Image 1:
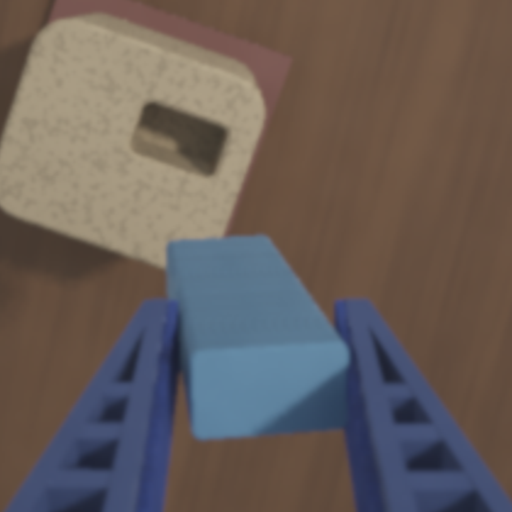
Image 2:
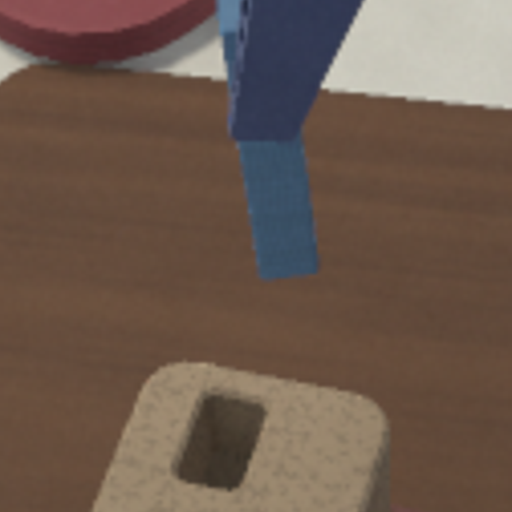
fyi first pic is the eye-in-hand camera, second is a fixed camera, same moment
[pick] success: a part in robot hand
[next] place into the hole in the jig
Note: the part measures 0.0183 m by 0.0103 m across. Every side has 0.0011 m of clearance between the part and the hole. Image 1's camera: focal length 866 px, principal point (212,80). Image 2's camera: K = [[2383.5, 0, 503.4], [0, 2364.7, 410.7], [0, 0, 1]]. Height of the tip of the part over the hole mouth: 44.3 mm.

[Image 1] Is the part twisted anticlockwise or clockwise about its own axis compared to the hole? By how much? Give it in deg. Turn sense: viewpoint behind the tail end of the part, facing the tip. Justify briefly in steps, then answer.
Across its tip, its midline runs from (166,268) to (269,263)
Matched to the hole, that would run from (169,250) to (267,281)
So it's rolled about 21° anticlockwise
Final answer: Anticlockwise, 21°

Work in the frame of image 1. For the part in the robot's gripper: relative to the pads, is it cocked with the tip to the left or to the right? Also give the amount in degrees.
Left, 9°

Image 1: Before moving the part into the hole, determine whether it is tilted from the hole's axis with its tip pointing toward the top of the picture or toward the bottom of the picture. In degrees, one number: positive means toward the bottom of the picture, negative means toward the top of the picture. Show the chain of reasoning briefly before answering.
Tip at (218,266)
50 mm back along its center line: (265,379)
If it were straight, that would be at (217,401)
The difference has a component of 21.3 px toward the top of the picture
At about 8.12 px/mm, that's 21.3 / 8.12 = 2.6 mm
Its tail end leans asin(2.6 / 50) = 3° that way, so its tip points toward the bottom of the picture
Final answer: 3

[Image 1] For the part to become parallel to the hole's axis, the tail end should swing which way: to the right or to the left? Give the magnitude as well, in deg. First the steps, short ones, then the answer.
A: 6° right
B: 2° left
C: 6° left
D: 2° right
Tip at (218,266)
50 mm back along its center line: (265,379)
If it were straight, that would be at (217,401)
The difference has a component of 47.6 px to the right
At about 8.49 px/mm, that's 47.6 / 8.49 = 5.6 mm
Its tail end leans asin(5.6 / 50) = 6° that way, so its tip points to the left
Final answer: C

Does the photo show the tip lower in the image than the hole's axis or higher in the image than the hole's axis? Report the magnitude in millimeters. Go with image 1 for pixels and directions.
Lower, 14.4 mm

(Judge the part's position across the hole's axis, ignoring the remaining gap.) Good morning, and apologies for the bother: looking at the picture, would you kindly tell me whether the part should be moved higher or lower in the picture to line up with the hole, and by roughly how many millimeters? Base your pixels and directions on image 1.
Higher, by 14.4 mm
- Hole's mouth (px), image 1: (178,140)
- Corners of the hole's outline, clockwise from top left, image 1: (144,99), (230,130), (212,181), (126,151)
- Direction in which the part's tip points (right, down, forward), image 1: [-0.10, -0.05, 0.99]
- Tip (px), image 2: (286,241)
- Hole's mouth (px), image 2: (221,439)
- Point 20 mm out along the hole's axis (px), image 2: (214,374)
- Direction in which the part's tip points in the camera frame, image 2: [0.04, 0.67, 0.74]
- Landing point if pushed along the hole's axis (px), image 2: (297,394)
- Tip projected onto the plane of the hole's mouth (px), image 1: (218,203)

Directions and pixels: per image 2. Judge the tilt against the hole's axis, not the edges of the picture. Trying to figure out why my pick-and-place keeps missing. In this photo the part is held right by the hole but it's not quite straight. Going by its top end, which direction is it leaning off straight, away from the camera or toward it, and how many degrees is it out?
Away from the camera, 7°

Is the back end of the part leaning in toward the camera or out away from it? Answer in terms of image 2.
away
